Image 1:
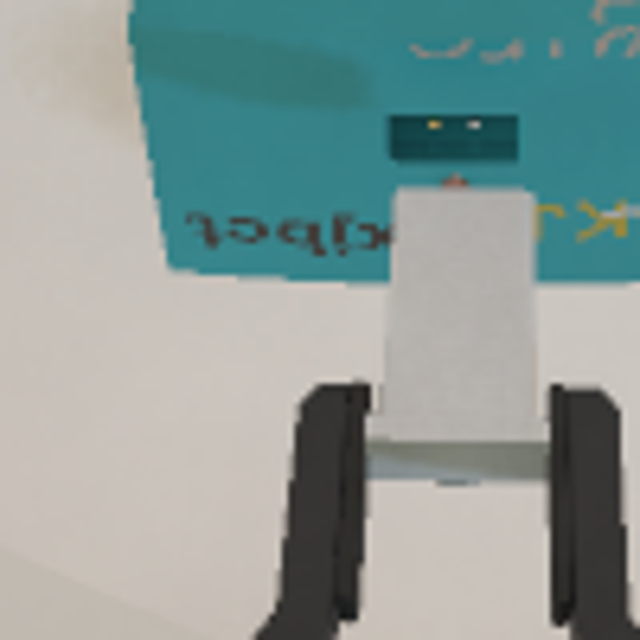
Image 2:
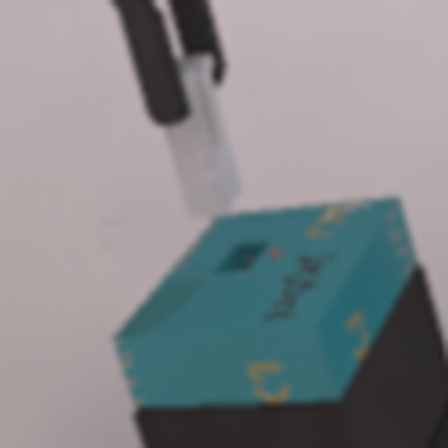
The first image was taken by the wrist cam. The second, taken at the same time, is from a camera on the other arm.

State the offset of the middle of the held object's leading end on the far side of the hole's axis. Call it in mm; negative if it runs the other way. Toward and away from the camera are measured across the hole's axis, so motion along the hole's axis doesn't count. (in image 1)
-2
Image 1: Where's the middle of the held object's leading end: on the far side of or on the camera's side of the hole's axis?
camera's side
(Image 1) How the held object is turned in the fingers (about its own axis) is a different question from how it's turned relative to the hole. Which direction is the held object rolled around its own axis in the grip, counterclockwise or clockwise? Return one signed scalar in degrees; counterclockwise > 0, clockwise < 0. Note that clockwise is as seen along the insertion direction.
0
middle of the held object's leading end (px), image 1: [464, 208]
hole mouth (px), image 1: [454, 139]
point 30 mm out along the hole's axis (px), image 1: [448, 462]
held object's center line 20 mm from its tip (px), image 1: [458, 436]
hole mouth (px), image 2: [241, 257]
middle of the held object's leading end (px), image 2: [216, 204]
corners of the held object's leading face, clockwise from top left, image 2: [212, 192], [244, 190], [221, 217], [188, 219]
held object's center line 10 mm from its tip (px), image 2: [199, 144]
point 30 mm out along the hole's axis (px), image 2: [184, 73]
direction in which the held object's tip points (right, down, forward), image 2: [0.26, 0.94, 0.21]
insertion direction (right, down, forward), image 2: [0.29, 0.94, 0.19]
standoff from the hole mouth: 9 mm
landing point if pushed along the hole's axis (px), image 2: [232, 255]
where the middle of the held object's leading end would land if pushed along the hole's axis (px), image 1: [465, 124]
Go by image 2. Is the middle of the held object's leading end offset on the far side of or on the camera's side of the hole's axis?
far side
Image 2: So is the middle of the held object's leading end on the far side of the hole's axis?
yes
